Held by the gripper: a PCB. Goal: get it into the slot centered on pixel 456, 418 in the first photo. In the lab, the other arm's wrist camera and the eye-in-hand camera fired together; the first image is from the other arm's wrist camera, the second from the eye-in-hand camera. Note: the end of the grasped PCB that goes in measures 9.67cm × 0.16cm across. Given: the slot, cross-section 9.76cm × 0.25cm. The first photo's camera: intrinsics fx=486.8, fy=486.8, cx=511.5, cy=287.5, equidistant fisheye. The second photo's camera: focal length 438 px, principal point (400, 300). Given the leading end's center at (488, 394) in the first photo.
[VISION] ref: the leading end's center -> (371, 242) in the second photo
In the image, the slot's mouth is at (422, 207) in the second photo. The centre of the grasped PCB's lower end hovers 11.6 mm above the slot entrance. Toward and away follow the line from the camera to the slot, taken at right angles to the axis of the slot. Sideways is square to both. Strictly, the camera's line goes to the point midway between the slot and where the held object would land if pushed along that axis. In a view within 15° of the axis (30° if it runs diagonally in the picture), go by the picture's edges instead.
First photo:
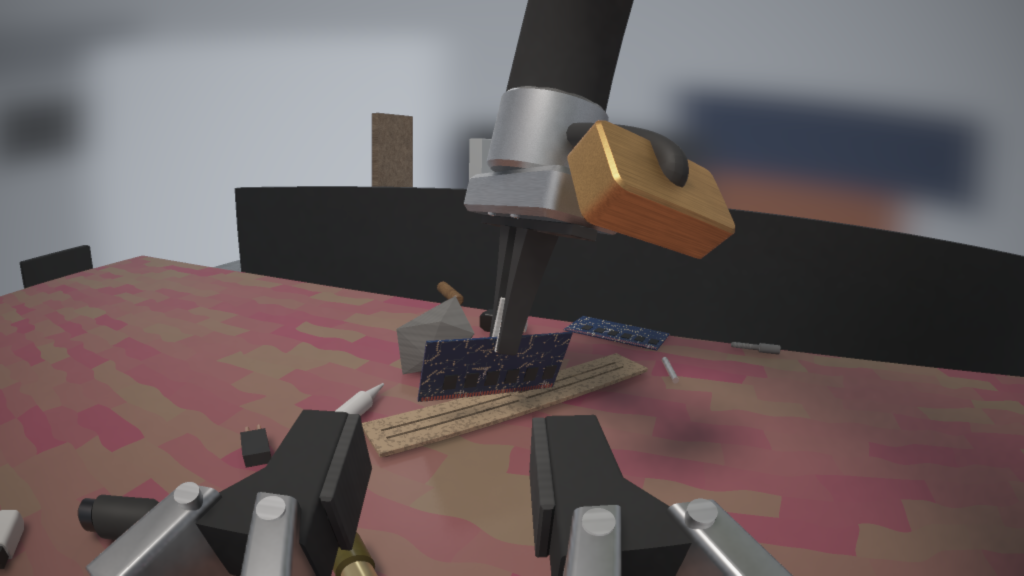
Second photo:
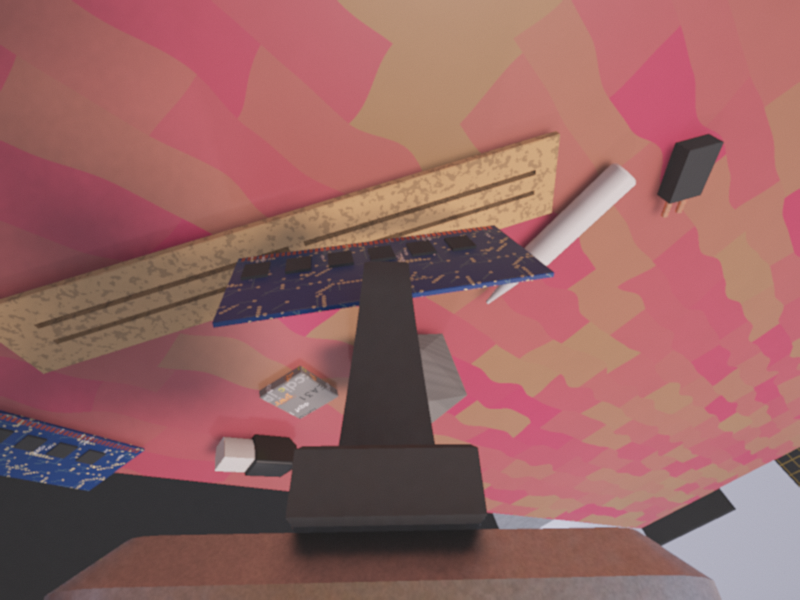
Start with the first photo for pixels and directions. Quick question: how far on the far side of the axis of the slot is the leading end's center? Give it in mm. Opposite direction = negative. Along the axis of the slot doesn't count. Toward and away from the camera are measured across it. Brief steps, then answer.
The first photo: leading end at (488, 394), slot at (456, 418)
The second photo: leading end at (371, 242), slot at (422, 207)
Let g be the gap along the axis, d the offset away from the first photo's camera, and s the offset to the right in the first photo
s ≈ 21.0 mm
In the first photo it looks 15.7 mm out along the axis: 0.86 g + 0.52 d - 0.02 s = 15.7
In the second photo it looks -23.0 mm across the axis (right is positive): -0.73 d - 0.69 s = -23.0
Solving: g = 11.7 mm, d = 11.7 mm
=> 11.7
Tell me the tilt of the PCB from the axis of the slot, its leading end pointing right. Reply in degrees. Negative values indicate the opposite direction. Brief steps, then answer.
Leading end at (488, 394)
30 mm back along its center line: (498, 359)
If it were straight, that would be at (489, 352)
The difference has a component of 8.6 px right
At about 1.59 px/mm, that's 8.6 / 1.59 = 5.4 mm
Its tail end leans asin(5.4 / 30) = 10° that way, so its leading end points left
=> -10
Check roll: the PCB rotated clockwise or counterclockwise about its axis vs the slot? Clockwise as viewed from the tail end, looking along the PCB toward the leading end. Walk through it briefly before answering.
Across its leading end, its midline runs from (421, 401) to (549, 387)
Matched to the slot, that would run from (425, 409) to (544, 379)
So it's rolled about 9° clockwise
=> Clockwise
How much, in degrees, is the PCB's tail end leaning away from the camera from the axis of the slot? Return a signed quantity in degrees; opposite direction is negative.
-15
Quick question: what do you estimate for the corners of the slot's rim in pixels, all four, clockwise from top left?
(388, 436), (516, 400), (518, 401), (389, 438)
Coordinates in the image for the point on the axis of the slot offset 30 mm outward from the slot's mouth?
(455, 377)
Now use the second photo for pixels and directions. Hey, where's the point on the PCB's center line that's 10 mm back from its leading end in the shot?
(374, 251)
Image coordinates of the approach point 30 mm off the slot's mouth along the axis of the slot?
(448, 252)
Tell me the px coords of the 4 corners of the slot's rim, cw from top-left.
(307, 240), (532, 170), (531, 176), (309, 245)
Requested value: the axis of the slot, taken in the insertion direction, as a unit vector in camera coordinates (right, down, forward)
[-0.27, -0.68, 0.69]
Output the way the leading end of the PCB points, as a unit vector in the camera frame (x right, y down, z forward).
[-0.18, -0.44, 0.88]
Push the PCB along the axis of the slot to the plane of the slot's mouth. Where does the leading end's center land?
(364, 225)
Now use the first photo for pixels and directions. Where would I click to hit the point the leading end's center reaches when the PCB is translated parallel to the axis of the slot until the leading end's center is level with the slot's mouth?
(488, 409)
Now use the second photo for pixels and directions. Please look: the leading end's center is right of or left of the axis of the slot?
Left
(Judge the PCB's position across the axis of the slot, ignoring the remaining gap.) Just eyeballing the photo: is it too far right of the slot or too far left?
It's too far left.
